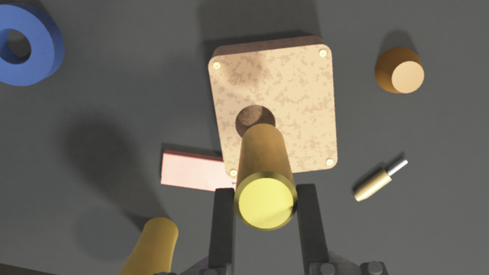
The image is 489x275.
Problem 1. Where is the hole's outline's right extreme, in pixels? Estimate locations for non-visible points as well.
[275, 123]
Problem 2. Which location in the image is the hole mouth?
[255, 124]
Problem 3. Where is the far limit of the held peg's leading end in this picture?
[263, 160]
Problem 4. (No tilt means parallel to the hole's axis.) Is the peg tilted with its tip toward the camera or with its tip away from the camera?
It's tilted 7° with its tip away from the camera.
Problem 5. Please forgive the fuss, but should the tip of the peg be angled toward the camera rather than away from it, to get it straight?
Yes
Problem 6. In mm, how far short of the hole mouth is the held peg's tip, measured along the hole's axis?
40.3 mm
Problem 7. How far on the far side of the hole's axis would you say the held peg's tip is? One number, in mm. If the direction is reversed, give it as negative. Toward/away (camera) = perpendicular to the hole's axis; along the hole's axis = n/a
-2.5
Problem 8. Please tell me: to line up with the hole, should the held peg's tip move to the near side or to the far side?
Far side
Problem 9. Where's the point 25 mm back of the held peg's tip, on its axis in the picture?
[263, 156]
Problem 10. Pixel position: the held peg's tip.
[262, 143]
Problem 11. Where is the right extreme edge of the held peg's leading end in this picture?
[280, 143]
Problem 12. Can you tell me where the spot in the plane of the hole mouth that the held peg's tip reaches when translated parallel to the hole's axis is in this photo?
[261, 120]
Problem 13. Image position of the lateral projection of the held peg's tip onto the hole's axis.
[255, 147]
